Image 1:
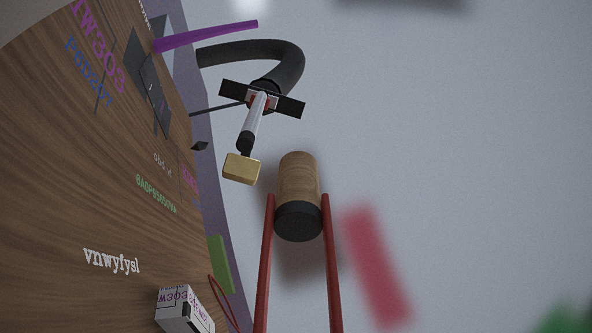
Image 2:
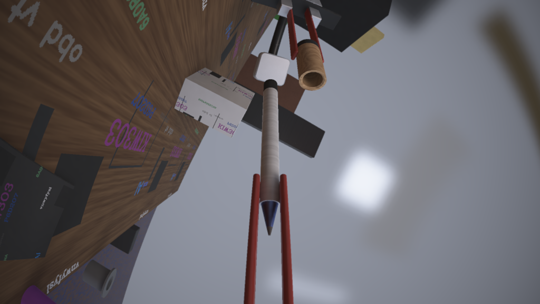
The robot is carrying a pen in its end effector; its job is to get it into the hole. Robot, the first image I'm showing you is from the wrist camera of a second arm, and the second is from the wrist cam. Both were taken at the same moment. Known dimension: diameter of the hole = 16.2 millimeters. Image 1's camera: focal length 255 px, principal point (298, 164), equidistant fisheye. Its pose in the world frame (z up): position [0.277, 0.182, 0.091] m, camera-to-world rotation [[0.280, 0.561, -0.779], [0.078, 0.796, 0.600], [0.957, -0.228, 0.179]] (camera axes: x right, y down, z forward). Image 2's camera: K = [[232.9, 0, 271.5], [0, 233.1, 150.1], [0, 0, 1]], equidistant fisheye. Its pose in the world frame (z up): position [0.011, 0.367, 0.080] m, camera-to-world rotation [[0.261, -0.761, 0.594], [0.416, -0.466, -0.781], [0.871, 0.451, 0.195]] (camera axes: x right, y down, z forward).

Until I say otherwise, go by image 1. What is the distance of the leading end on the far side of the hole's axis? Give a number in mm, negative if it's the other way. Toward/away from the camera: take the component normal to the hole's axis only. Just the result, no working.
-5.0
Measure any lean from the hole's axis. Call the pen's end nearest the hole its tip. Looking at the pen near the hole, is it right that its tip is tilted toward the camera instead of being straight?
Yes
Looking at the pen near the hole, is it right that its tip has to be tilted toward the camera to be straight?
No
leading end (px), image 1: (244, 146)
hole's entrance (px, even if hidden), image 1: (298, 166)
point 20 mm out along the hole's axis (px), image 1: (298, 147)
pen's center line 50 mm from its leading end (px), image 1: (254, 114)
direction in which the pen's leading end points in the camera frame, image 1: [0.02, 0.54, -0.84]
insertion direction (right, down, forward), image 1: [0.00, 0.60, -0.80]
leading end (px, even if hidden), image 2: (270, 83)
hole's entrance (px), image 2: (312, 80)
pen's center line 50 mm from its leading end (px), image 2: (270, 134)
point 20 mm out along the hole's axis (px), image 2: (315, 99)
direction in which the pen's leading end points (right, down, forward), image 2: [0.00, -0.81, 0.58]
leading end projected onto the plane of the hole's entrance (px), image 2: (270, 79)
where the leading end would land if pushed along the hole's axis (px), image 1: (242, 151)
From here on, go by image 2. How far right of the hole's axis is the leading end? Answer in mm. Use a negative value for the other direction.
-32.5
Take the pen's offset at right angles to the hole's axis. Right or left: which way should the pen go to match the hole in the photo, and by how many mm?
Right, 32.5 mm
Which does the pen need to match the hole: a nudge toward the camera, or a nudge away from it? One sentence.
It needs a nudge away from the camera.
